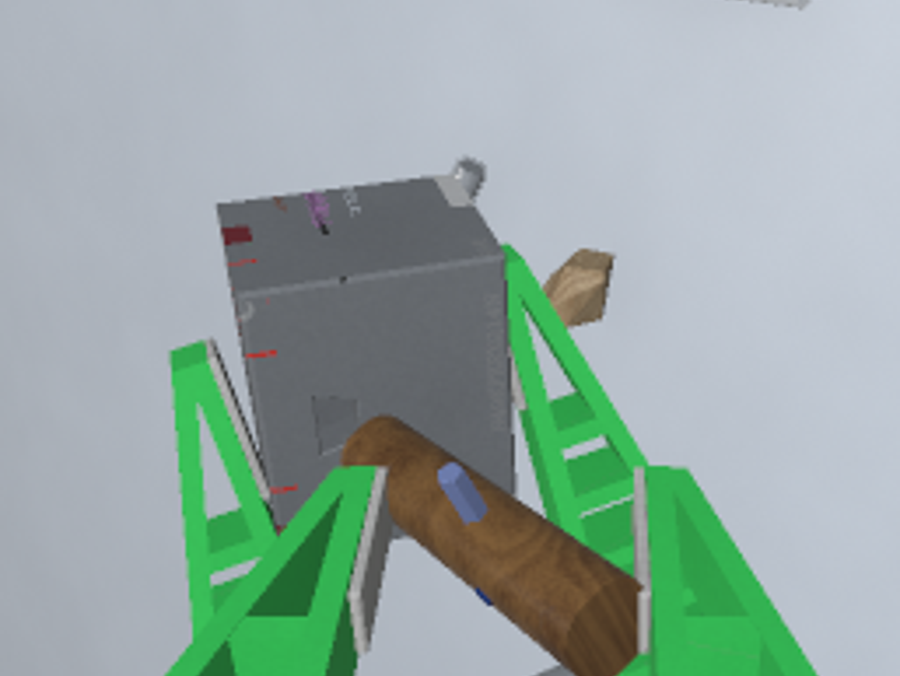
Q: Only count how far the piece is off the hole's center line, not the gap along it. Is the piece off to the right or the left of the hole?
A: It's off to the right.

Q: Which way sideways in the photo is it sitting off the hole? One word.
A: right

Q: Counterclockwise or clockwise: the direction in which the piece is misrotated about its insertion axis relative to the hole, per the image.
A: counterclockwise

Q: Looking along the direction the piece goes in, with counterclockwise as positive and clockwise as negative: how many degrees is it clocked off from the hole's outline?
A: 23.3°

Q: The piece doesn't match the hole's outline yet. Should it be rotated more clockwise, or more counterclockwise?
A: It should be rotated more clockwise.

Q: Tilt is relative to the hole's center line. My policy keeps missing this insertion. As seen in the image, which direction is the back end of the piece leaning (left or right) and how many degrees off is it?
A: Right, 21.6 degrees
